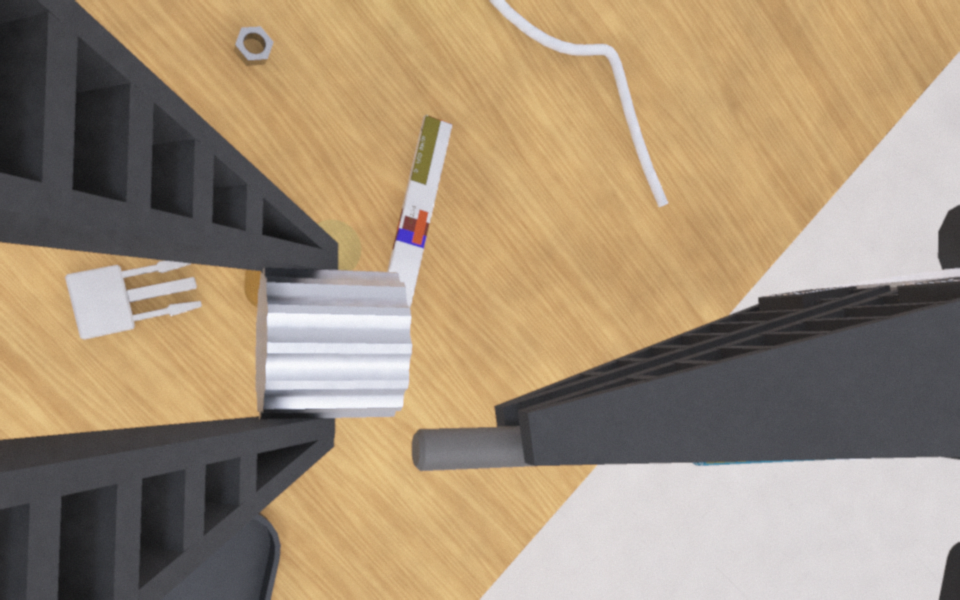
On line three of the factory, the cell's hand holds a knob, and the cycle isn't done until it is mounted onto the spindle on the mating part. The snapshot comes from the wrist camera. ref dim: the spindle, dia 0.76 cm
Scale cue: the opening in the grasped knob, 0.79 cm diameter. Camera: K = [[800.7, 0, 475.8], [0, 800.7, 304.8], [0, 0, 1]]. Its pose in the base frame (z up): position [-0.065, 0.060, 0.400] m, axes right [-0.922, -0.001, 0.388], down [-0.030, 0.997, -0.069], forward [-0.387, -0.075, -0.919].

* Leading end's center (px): (393, 344)
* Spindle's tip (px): (415, 450)
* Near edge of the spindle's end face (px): (419, 450)
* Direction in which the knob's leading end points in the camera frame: [0.94, 0.03, 0.33]
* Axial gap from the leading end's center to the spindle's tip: 8 mm
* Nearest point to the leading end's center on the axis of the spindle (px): (373, 451)
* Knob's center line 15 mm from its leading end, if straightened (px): (299, 343)
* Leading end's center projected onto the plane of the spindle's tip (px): (438, 344)

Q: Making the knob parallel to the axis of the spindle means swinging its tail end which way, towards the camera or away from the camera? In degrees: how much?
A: 0.0°

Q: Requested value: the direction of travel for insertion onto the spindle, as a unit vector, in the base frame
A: [-1.00, 0.00, 0.06]

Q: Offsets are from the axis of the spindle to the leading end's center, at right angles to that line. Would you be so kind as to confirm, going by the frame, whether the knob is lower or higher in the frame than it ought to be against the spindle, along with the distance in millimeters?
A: Higher, 18 mm

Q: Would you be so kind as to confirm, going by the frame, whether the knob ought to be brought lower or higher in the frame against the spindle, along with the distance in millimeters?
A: Lower, 18 mm

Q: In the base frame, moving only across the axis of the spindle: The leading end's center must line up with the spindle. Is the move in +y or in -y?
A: +y

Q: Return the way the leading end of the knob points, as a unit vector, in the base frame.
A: [-1.00, 0.00, 0.06]

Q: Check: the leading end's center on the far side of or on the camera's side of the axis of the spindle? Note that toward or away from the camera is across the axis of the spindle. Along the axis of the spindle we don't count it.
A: Camera's side
